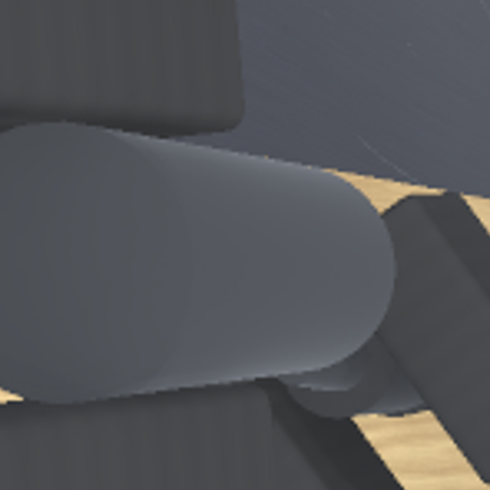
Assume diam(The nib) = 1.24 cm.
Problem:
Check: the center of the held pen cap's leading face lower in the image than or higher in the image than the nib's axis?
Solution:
Higher
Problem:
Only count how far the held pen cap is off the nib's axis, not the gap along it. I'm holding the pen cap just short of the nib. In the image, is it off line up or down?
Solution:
up
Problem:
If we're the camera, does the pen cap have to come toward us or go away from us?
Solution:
away from us
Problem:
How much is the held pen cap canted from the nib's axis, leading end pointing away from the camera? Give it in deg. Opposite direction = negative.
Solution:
0
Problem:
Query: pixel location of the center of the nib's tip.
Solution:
[293, 364]
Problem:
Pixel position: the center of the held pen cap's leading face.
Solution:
[295, 268]
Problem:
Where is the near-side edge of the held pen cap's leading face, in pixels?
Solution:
[395, 261]
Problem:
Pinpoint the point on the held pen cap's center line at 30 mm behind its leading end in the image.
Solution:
[123, 264]
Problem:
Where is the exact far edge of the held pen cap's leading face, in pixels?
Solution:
[196, 275]
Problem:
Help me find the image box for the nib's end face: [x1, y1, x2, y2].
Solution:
[272, 342, 314, 385]
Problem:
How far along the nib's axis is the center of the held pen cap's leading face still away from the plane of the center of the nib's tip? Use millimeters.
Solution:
4.0 mm
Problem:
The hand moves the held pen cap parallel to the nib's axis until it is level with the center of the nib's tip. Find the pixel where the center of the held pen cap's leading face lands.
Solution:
[313, 268]
